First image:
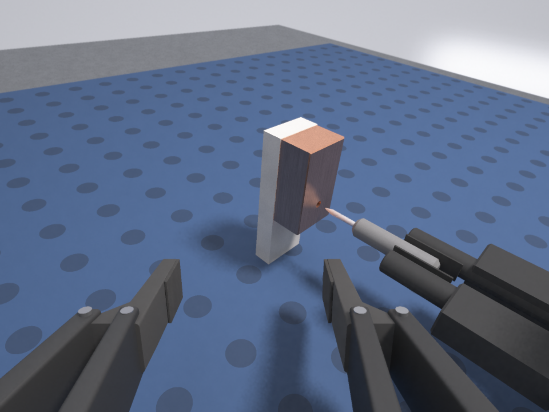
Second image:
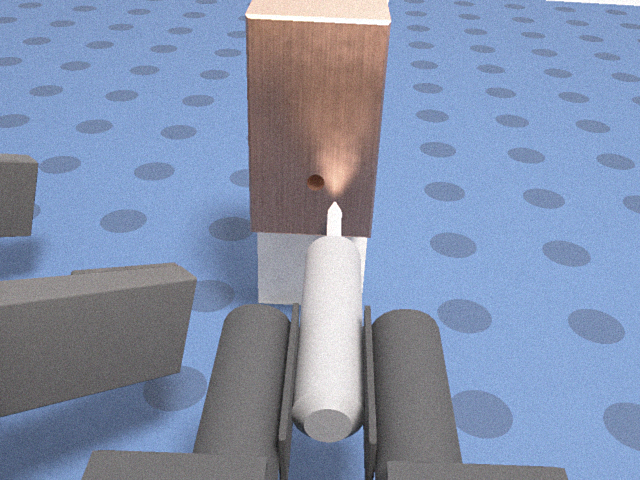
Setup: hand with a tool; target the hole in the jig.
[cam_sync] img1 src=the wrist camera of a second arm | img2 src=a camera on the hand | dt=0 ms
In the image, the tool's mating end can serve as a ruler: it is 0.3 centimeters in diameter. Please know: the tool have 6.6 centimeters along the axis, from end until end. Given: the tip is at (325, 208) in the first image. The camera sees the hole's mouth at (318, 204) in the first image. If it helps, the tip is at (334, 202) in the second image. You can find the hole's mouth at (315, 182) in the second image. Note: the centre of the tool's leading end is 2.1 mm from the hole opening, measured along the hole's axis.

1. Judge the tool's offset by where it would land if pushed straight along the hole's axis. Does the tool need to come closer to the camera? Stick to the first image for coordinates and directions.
Yes.
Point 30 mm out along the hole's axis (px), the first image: (364, 230)
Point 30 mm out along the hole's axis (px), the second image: (309, 256)
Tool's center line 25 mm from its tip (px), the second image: (332, 264)
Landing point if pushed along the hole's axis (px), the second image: (335, 198)
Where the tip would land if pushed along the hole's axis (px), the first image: (322, 206)
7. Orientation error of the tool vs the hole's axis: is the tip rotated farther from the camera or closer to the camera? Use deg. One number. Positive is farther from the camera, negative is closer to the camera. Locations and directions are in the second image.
0
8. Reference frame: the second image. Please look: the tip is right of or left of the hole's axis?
Right
